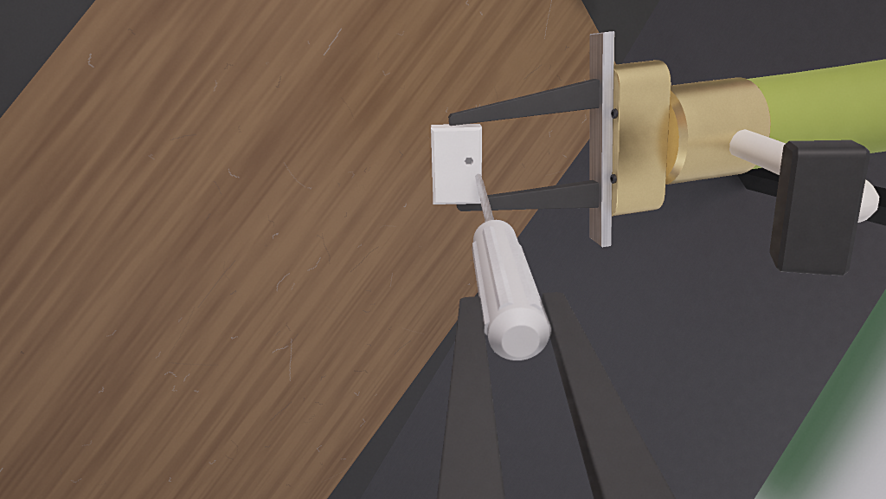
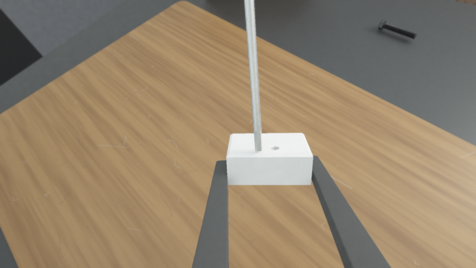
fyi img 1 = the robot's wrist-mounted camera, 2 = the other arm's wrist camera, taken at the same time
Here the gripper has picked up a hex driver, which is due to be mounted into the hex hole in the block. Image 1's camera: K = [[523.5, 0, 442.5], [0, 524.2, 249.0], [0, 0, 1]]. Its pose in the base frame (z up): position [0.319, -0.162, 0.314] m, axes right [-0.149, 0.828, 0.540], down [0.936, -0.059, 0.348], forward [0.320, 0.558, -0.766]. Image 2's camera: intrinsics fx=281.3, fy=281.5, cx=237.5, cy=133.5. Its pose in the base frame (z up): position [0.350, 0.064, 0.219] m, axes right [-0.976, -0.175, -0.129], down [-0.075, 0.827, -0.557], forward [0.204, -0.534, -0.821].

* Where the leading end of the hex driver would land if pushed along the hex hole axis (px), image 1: [478, 176]
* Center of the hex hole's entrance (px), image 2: [274, 147]
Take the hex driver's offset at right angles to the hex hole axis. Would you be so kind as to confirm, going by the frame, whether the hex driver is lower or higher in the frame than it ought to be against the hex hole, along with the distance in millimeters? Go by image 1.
Lower, 7.5 mm
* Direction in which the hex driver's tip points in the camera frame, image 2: [0.09, 0.91, 0.39]
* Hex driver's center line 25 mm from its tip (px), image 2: [255, 96]
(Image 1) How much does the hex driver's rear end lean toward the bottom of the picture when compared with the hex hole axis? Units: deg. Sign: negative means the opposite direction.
+3
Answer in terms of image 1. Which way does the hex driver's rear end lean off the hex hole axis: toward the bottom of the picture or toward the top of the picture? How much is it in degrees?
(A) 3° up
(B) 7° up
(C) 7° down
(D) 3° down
D
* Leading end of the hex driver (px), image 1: [478, 176]
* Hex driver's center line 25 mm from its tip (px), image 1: [482, 191]
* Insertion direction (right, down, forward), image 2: [0.03, 0.92, 0.39]
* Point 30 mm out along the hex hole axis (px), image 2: [276, 83]
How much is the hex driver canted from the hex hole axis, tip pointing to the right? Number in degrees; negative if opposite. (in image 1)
0
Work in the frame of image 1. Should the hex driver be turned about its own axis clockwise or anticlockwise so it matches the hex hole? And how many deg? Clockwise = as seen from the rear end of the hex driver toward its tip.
Can't tell exactly from this view: somewhere between 7° anticlockwise and 40° anticlockwise. I'd look again from closer, or from another side.
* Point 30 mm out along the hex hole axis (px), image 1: [472, 173]
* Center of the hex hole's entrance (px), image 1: [468, 161]
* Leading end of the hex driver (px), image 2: [258, 150]
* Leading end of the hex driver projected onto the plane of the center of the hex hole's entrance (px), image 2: [258, 152]
